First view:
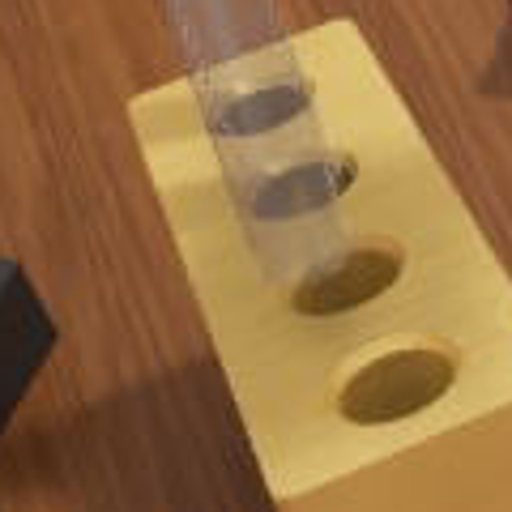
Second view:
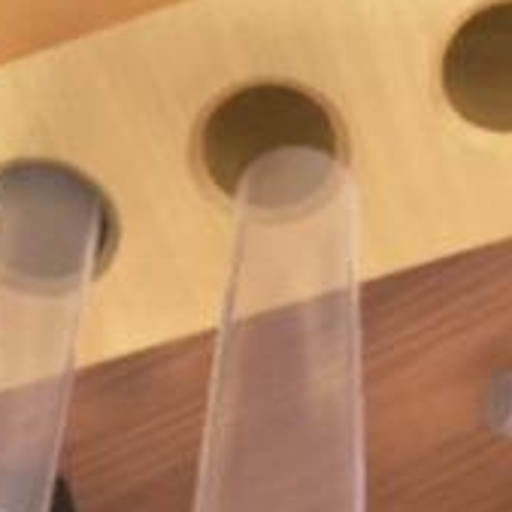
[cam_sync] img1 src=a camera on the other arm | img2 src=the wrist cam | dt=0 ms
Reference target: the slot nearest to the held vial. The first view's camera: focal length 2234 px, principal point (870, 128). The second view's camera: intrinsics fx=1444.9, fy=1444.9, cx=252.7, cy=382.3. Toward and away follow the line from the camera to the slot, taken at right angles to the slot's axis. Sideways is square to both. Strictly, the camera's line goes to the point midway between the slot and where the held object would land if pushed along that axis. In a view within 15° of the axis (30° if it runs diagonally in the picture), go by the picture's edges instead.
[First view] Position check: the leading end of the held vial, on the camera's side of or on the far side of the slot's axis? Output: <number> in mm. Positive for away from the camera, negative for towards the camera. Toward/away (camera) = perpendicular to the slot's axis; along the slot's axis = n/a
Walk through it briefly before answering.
The first view: tip at (307, 262), slot at (342, 273)
The second view: tip at (296, 198), slot at (269, 153)
Let g be the gap along the axis, d the offset away from the first view's camera, and s the offset to the right in the first view
s ≈ -4.0 mm
In the first view it looks 3.3 mm out along the axis: 0.84 g + 0.54 d = 3.3
In the second view it looks 3.1 mm across the axis (right is positive): -0.96 d - 0.28 s = 3.1
Solving: g = 5.3 mm, d = -2.1 mm
Final answer: -2.1
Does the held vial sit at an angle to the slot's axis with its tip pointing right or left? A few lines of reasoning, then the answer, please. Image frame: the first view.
Tip at (307, 262)
30 mm back along its center line: (246, 84)
If it were straight, that would be at (238, 91)
The difference has a component of 10.0 px right
At about 7.48 px/mm, that's 10.0 / 7.48 = 1.3 mm
Its back end leans asin(1.3 / 30) = 2° that way, so its tip points left
Final answer: left
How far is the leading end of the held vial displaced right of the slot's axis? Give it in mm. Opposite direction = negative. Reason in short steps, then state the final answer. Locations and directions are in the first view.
Tip at (307, 262), slot at (342, 273)
Gap along the axis ≈ 5.2 mm
Pushed straight in, it lands at (319, 290)
Its miss has a component of 27.9 px left
Scale that way ≈ 7.02 px/mm
Offset = 27.9 / 7.02 = 4.0 mm
Final answer: -4.0
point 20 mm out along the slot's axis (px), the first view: (298, 163)
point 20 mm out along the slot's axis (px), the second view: (270, 236)
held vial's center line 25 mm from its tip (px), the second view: (290, 306)
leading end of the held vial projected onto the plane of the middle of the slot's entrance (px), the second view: (295, 178)
